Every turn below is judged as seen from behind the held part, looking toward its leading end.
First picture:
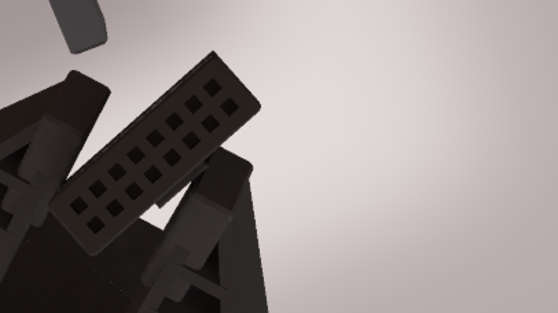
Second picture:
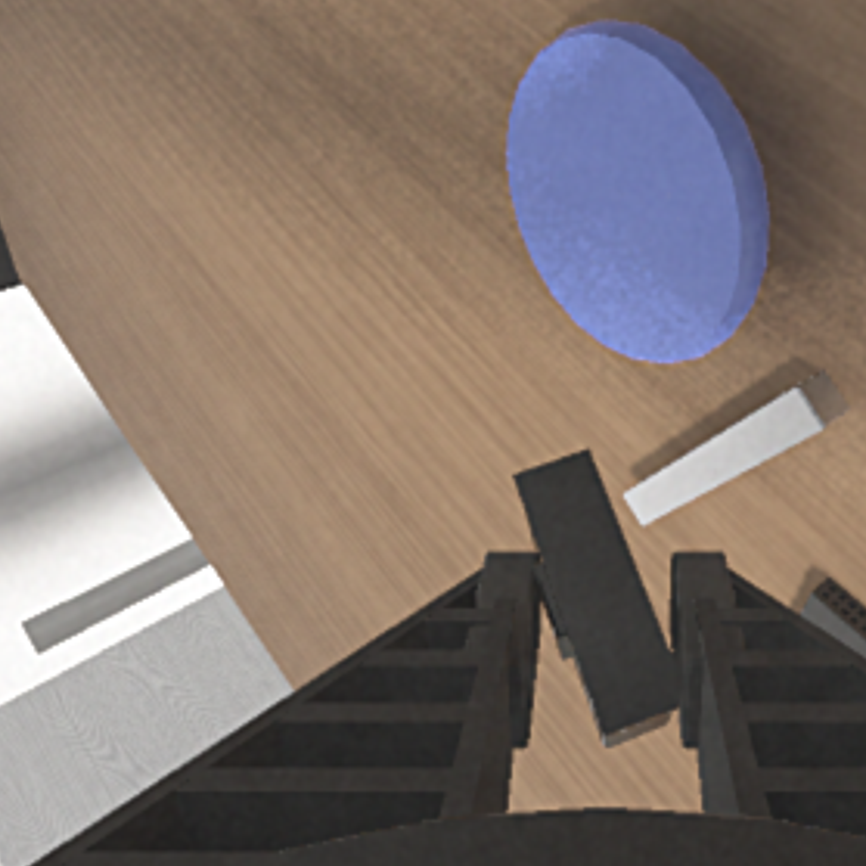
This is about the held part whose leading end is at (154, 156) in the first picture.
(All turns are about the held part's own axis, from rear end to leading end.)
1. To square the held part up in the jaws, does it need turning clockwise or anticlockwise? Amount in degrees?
clockwise, 21°
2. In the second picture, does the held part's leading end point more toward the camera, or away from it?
away
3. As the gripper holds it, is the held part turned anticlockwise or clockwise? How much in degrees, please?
anticlockwise, 21°
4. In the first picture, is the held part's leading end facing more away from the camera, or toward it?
toward
